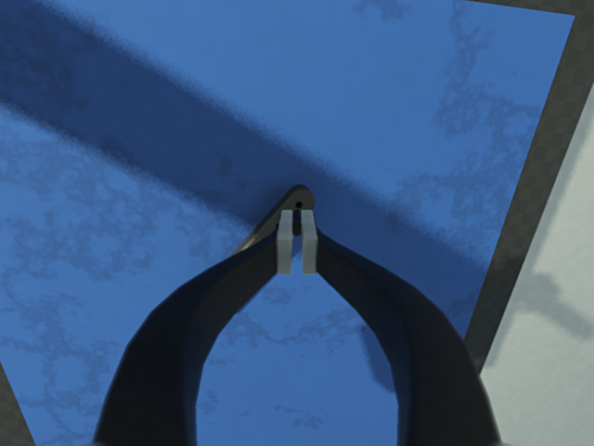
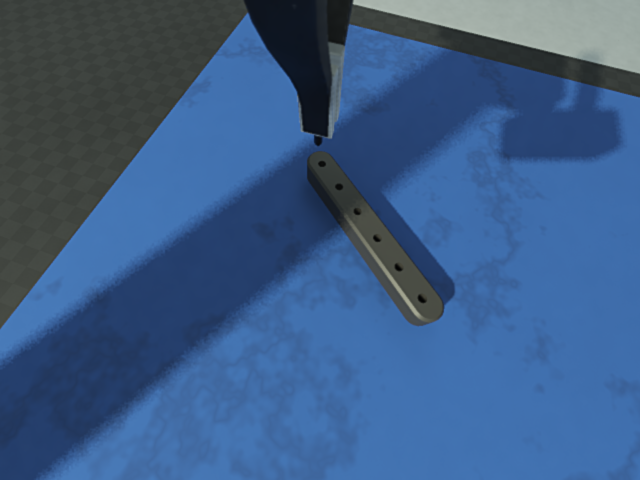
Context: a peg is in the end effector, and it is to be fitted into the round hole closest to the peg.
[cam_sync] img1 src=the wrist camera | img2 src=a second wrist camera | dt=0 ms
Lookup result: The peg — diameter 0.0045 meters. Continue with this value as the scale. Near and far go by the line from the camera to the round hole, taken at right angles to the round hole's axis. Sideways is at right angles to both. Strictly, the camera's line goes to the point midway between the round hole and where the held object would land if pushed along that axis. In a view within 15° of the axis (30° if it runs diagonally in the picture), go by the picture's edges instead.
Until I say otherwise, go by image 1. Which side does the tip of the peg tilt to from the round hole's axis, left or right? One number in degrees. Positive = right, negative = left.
7
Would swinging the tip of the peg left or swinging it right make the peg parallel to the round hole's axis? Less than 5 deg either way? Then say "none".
Left
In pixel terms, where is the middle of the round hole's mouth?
[299, 205]
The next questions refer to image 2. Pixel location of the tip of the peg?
[318, 144]
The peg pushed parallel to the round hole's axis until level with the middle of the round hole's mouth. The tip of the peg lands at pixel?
[317, 168]
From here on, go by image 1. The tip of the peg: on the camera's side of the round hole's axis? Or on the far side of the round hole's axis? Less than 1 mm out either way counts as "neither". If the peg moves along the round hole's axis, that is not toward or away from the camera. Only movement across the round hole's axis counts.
Camera's side
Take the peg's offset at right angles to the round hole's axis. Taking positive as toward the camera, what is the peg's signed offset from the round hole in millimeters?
+3.5 mm
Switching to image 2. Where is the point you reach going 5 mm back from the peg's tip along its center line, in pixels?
[318, 139]
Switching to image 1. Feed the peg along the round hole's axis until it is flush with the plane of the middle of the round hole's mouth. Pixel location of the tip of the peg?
[293, 202]
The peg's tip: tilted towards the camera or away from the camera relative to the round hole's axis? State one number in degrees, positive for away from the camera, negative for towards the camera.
3
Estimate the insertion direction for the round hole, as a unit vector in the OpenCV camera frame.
[-0.13, -0.35, 0.93]
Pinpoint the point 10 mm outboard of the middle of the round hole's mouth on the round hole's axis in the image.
[301, 209]
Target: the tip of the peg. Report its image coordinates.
[296, 211]
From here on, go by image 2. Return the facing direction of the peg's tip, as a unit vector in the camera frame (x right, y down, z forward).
[0.00, 0.29, 0.96]
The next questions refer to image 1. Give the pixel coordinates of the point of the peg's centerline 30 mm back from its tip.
[296, 231]
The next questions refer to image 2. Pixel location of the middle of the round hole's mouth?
[322, 163]
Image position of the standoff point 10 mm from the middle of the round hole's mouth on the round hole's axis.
[322, 152]
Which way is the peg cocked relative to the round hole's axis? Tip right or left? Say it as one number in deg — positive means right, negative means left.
2
